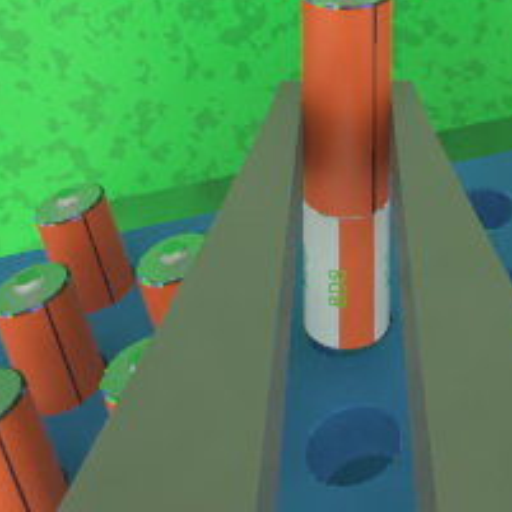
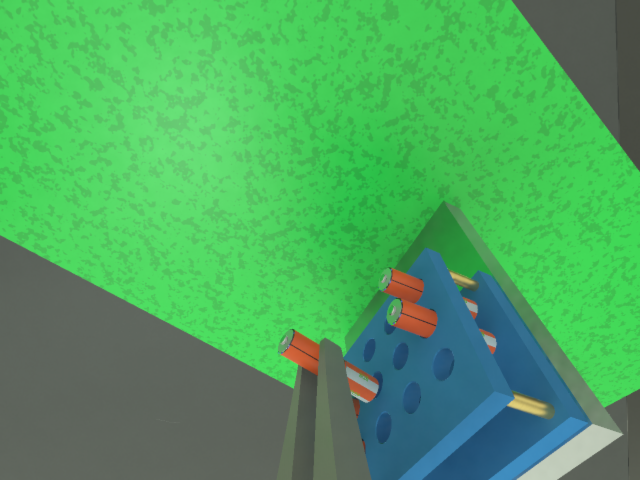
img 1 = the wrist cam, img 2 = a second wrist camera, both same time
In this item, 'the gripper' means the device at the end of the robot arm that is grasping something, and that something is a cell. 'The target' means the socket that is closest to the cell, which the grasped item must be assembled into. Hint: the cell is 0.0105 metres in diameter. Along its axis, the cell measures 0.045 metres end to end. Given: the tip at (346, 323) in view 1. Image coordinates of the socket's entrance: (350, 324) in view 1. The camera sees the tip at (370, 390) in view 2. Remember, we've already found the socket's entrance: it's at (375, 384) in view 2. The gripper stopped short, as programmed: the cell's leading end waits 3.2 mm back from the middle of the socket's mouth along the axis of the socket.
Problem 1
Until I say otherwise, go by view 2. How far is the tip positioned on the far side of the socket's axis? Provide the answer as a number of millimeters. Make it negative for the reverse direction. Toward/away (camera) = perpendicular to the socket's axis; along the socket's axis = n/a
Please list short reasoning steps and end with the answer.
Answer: View 2: tip at (370, 390), socket at (375, 384)
View 1: tip at (346, 323), socket at (350, 324)
Let g be the gap along the axis, d the offset away from view 2's camera, and s the offset downward in view 2
s ≈ 2.7 mm
In view 2 it looks 1.5 mm out along the axis: 0.88 g + 0.48 d = 1.5
In view 1 it looks -0.5 mm across the axis (right is positive): -0.6 d - 0.8 s = -0.5
Solving: g = 3.2 mm, d = -2.8 mm
=> -2.8
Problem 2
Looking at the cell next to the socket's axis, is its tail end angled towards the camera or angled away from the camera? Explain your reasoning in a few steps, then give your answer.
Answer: If it were straight, the cell would be seen about 62° from end-on
It's seen about 54° from end-on
Its tail end leans 62 - 54 = 8° towards the camera, so its tip points away from the camera
=> towards
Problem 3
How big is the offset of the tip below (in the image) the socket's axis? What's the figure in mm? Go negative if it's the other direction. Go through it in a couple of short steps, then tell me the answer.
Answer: Tip at (370, 390), socket at (375, 384)
Gap along the axis ≈ 3.2 mm
Pushed straight in, it lands at (376, 392)
Its miss has a component of 6.6 px down in the image
Scale that way ≈ 2.5 px/mm
Offset = 6.6 / 2.5 = 2.6 mm
=> 2.6
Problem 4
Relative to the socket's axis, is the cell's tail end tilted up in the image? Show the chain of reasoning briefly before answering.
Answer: Tip at (370, 390)
30 mm back along its center line: (314, 357)
If it were straight, that would be at (304, 370)
The difference has a component of 14.9 px up in the image
At about 2.67 px/mm, that's 14.9 / 2.67 = 5.6 mm
Its tail end leans asin(5.6 / 30) = 11° that way, so its tip points down in the image
=> yes
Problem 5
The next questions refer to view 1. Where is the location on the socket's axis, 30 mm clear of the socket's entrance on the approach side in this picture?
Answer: (295, 122)
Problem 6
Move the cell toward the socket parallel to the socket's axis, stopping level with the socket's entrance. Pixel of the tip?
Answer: (352, 344)
